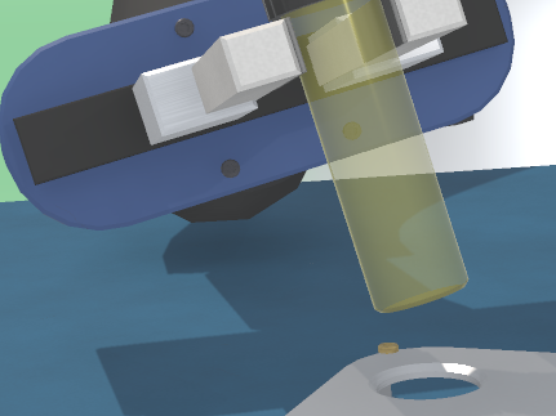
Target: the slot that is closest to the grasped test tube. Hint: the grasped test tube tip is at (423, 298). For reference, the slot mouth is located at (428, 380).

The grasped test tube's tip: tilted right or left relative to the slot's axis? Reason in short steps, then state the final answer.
Tip at (423, 298)
50 mm back along its center line: (348, 64)
If it were straight, that would be at (413, 54)
The difference has a component of 66.5 px left
At about 5.03 px/mm, that's 66.5 / 5.03 = 13.2 mm
Its top leans asin(13.2 / 50) = 15° that way, so its tip points right
=> Right
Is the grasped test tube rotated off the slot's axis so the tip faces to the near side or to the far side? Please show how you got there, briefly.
If it were straight, the grasped test tube would be seen about 75° from end-on
It's seen about 83° from end-on
Its top leans 83 - 75 = 8° to the far side, so its tip points to the near side
=> Near side
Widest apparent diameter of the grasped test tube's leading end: 89 px
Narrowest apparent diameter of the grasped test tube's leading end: 10 px
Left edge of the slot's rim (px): (376, 382)
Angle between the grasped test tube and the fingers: 90 degrees
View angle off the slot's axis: 72 degrees
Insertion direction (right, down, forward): [0.02, 0.98, 0.19]
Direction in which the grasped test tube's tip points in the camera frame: [0.30, 0.95, 0.08]
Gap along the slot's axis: 17.2 mm
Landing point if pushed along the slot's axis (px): (426, 379)
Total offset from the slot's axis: 1.2 mm
